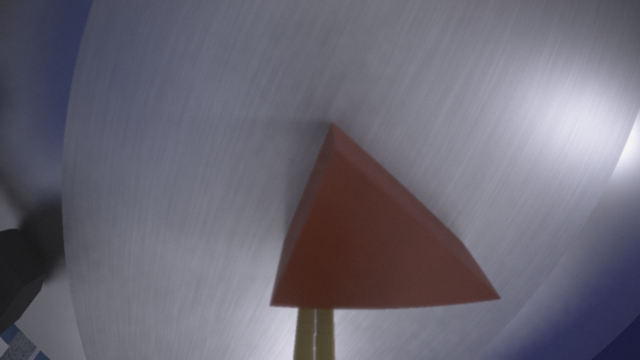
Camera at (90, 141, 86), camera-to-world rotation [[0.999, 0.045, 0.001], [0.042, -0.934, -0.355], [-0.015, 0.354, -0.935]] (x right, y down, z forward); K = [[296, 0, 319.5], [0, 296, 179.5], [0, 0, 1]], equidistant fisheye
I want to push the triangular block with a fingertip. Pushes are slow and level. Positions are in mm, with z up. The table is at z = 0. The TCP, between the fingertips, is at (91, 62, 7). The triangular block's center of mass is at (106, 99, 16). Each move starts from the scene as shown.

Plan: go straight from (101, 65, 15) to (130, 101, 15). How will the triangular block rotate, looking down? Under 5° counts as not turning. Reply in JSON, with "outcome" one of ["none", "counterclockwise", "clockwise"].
{"outcome": "counterclockwise"}

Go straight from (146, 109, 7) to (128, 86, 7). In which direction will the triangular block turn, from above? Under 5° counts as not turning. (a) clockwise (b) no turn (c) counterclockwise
a

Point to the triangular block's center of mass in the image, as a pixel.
(372, 233)
